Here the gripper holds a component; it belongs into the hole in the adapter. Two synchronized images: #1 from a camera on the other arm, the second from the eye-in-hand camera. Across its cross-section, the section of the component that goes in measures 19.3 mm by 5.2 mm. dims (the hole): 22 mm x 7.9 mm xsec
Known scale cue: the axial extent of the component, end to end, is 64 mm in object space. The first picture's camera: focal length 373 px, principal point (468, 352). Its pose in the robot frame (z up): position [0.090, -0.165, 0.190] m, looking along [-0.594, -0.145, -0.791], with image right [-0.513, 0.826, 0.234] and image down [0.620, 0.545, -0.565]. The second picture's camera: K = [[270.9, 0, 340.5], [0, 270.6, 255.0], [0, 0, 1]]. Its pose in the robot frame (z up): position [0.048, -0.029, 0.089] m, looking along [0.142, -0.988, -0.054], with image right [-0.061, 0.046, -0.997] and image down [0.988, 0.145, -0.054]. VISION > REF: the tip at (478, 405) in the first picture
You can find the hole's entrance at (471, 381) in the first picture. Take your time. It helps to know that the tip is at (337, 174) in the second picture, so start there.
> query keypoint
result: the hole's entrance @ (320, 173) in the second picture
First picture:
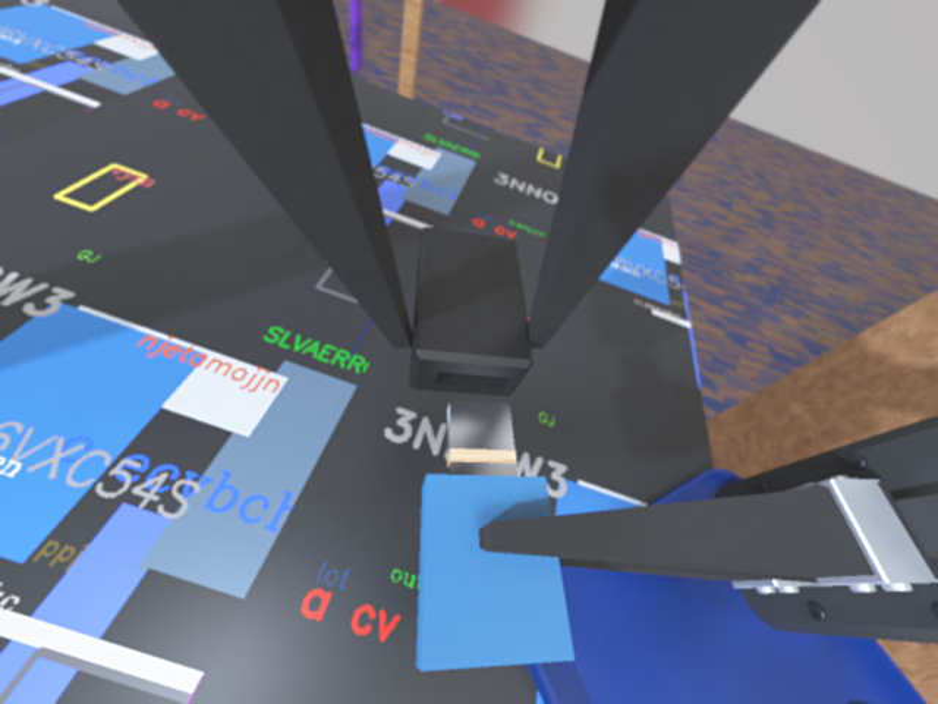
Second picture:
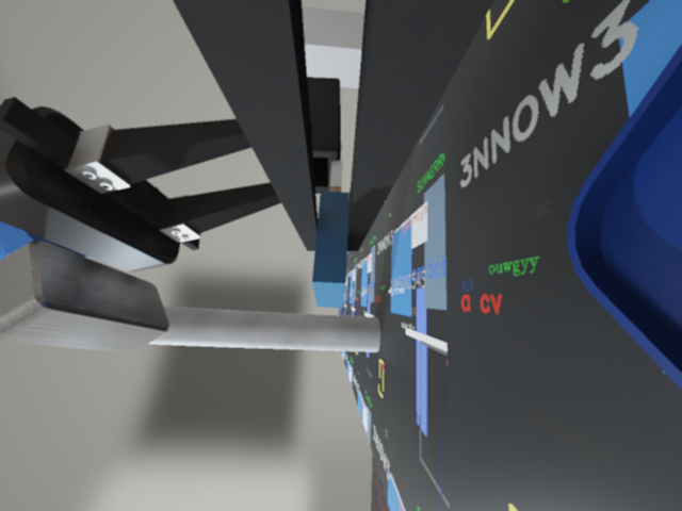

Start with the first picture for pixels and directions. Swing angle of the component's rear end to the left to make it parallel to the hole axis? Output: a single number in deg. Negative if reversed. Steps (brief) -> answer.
Tip at (478, 405)
50 mm back along its center line: (489, 587)
If it were straight, that would be at (486, 588)
The difference has a component of 2.8 px to the right
At about 4.04 px/mm, that's 2.8 / 4.04 = 0.7 mm
Its rear end leans asin(0.7 / 50) = 1° that way, so its tip points to the left
Answer: +1
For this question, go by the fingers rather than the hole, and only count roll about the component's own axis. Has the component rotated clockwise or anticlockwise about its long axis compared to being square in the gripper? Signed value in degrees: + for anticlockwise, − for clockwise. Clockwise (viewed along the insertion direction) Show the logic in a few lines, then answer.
Across its tip, its midline runs from (450, 403) to (505, 406)
Square in the fingers, that would run from (450, 403) to (505, 406)
So it's rolled about 0°
Answer: 0
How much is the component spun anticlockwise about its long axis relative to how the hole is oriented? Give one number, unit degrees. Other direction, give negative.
+1
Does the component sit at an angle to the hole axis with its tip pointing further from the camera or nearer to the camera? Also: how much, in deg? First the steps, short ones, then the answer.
If it were straight, the component would be seen about 65° from end-on
It's seen about 62° from end-on
Its rear end leans 65 - 62 = 3° nearer to the camera, so its tip points further from the camera
Answer: 3° further
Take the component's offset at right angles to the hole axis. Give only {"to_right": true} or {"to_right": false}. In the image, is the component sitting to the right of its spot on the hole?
{"to_right": true}
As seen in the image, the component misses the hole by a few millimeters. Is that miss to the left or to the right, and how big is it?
To the right, 1.7 mm
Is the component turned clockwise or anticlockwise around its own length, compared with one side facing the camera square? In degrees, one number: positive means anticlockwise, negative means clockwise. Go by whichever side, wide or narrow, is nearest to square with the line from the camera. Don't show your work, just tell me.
-14
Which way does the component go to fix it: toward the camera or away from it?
Toward the camera, 9.2 mm.
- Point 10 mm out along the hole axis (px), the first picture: (472, 411)
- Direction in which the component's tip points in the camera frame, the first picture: [-0.04, -0.81, 0.59]
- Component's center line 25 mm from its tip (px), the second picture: (334, 215)
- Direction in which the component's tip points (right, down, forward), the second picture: [0.04, -0.90, 0.43]
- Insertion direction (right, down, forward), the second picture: [-0.01, -0.90, 0.43]
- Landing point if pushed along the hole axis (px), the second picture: (337, 168)
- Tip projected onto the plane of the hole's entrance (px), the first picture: (477, 394)
